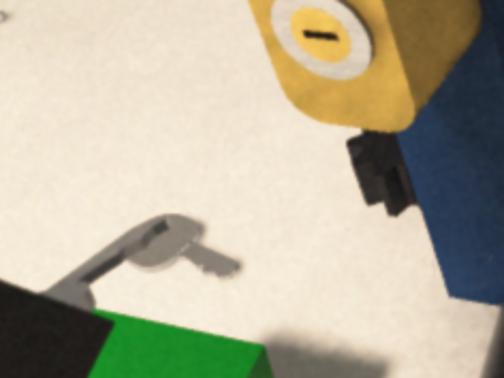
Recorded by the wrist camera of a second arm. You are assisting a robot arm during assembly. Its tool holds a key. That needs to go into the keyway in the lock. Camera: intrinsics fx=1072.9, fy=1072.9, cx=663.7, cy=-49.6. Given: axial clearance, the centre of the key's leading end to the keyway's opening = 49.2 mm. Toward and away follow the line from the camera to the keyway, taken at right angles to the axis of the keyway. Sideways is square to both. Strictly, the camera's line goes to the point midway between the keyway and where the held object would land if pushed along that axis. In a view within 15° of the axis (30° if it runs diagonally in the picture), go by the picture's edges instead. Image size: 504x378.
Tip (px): (163, 219)
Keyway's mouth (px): (320, 35)
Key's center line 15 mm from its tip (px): (104, 263)
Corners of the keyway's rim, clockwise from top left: (301, 29), (336, 32), (339, 41), (304, 37)
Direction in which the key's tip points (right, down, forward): [0.23, -0.26, 0.94]
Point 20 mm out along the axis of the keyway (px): (264, 94)
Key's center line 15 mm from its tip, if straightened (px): (104, 283)
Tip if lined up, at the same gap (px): (166, 198)
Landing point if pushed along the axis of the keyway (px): (316, 54)
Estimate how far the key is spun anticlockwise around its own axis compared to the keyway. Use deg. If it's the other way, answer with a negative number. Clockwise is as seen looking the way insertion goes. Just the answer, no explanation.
18
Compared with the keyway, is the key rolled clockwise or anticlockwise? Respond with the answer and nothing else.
Anticlockwise
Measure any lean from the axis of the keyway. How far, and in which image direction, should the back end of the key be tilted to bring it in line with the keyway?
9° to the right
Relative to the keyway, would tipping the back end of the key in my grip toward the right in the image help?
Yes
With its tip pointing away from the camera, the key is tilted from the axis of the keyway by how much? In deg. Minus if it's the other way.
15
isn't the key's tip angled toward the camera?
no
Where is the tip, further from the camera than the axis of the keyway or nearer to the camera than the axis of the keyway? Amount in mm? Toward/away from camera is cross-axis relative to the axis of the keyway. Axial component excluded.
Further, 5.9 mm
